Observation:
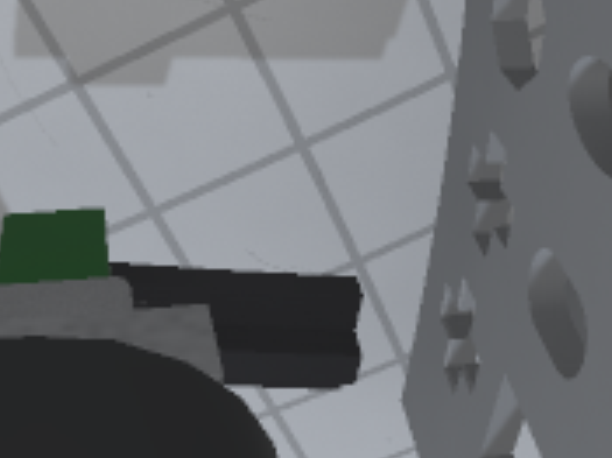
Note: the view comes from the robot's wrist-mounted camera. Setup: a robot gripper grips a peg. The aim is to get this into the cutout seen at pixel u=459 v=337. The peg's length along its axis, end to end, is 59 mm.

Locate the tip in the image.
[348, 334]

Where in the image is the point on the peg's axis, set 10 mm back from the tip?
[287, 331]

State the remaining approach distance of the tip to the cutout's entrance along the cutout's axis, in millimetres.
21.9 mm

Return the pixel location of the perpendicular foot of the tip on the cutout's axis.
[336, 347]

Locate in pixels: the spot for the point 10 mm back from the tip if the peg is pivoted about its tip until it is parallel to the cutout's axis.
[286, 338]

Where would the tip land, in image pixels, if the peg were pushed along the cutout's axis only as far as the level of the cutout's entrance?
[478, 323]

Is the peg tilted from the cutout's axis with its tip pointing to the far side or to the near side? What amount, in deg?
2° to the far side

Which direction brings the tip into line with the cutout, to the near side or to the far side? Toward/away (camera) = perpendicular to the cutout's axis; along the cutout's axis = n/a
far side

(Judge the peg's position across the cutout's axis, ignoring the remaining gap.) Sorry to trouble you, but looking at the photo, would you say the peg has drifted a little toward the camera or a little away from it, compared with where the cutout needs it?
toward

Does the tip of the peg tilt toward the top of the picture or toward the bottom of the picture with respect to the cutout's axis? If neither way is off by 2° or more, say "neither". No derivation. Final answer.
down

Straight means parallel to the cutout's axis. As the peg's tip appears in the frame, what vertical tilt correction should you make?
Tip tilted up

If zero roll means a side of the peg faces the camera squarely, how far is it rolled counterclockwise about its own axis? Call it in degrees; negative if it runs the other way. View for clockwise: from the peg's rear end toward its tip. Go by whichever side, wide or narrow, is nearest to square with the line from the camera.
-36

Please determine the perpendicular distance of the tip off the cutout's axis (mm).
10.4
